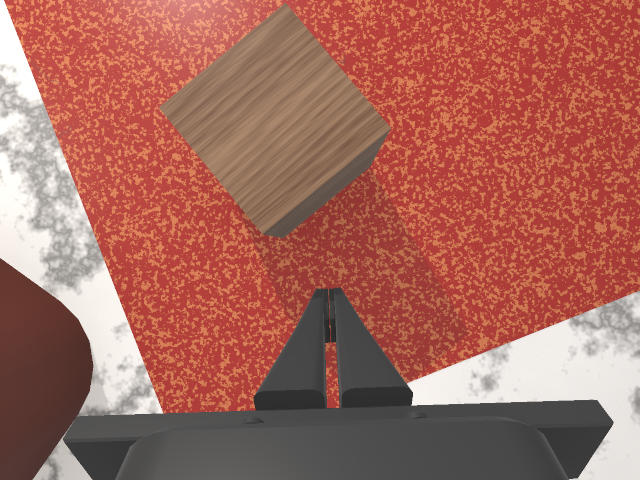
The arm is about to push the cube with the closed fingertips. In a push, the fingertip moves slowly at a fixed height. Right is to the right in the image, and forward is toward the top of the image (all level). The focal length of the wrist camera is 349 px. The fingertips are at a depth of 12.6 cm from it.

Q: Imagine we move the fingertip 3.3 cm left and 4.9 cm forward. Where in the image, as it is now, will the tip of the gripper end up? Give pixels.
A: [239, 164]

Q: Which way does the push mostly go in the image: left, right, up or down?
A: up

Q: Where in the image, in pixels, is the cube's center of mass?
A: [284, 142]

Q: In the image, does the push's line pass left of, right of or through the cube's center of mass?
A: Left of it

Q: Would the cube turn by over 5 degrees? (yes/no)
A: yes

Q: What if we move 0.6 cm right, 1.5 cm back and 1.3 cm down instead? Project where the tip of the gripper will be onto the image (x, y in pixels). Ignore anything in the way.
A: [344, 333]

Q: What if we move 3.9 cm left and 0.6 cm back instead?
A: [222, 317]
